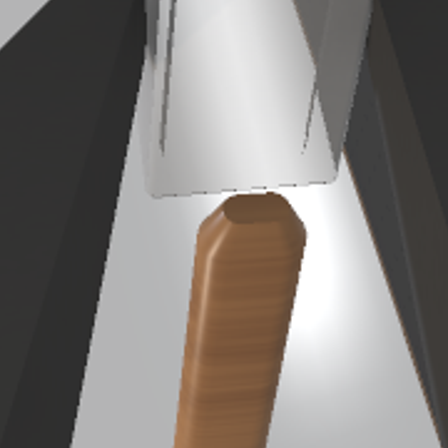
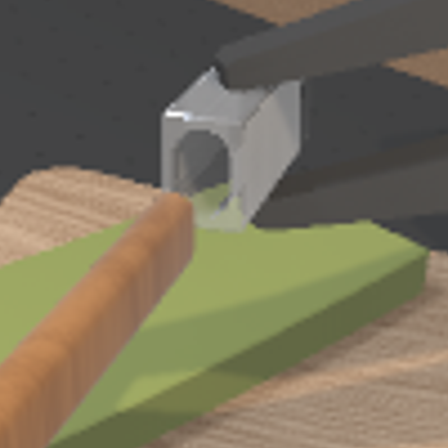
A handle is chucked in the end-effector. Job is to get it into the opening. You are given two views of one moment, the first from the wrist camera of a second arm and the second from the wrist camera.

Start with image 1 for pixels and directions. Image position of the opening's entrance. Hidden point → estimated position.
(233,138)
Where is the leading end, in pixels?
(256,207)
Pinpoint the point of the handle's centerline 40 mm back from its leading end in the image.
(221,437)
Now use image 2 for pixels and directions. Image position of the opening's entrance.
(201,174)
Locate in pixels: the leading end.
(182,219)
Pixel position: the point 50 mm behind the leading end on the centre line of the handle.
(36,390)
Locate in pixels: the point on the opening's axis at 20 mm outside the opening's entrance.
(156,226)
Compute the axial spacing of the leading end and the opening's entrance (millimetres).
9.6 mm
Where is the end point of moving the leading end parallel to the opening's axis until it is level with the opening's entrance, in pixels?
(202,194)
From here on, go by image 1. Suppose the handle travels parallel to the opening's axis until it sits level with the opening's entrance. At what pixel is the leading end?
(267,137)
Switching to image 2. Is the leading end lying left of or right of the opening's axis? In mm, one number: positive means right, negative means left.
0.0
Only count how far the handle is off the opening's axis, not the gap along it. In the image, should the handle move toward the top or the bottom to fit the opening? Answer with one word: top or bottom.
top
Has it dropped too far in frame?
Yes
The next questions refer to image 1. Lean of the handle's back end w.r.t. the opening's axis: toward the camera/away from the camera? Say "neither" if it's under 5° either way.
neither
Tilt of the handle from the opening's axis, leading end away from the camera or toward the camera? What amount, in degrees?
0°
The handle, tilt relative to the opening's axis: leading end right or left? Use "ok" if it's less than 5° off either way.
ok
